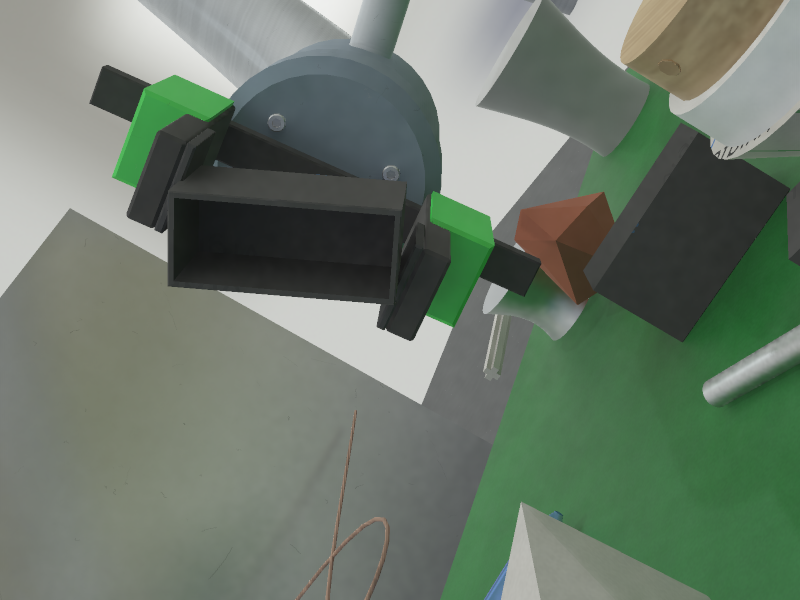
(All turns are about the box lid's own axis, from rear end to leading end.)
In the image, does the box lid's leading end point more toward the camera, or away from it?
toward

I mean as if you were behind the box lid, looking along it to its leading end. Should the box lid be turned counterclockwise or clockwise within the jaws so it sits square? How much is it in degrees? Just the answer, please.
20° counterclockwise
